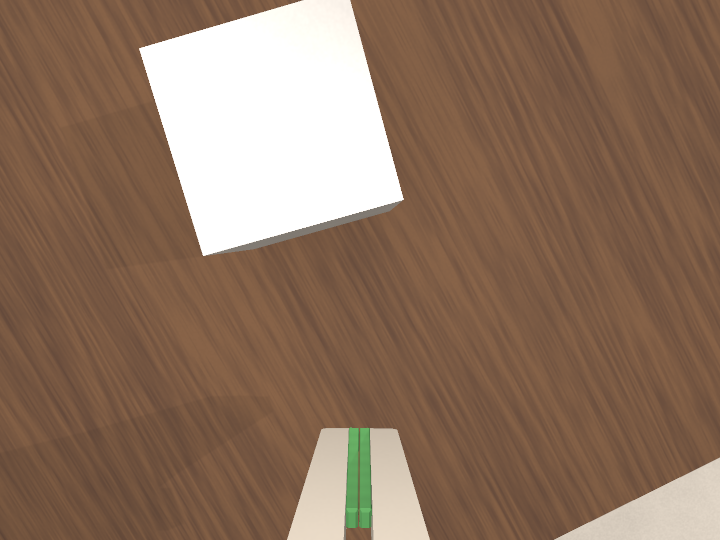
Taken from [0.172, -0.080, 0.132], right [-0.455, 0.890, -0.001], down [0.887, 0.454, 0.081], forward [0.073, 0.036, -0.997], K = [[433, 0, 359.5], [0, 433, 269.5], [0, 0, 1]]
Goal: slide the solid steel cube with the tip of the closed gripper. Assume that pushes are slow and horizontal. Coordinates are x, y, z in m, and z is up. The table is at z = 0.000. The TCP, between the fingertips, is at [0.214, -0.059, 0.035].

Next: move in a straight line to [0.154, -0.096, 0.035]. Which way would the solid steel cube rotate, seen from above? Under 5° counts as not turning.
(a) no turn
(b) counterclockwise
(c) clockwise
b

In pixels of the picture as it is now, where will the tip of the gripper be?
[333, 127]

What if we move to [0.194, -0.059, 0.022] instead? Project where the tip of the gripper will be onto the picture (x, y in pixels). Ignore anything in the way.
[394, 347]

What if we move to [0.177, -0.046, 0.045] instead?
[500, 331]

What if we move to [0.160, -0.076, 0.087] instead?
[454, 142]

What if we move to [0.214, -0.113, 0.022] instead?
[172, 319]
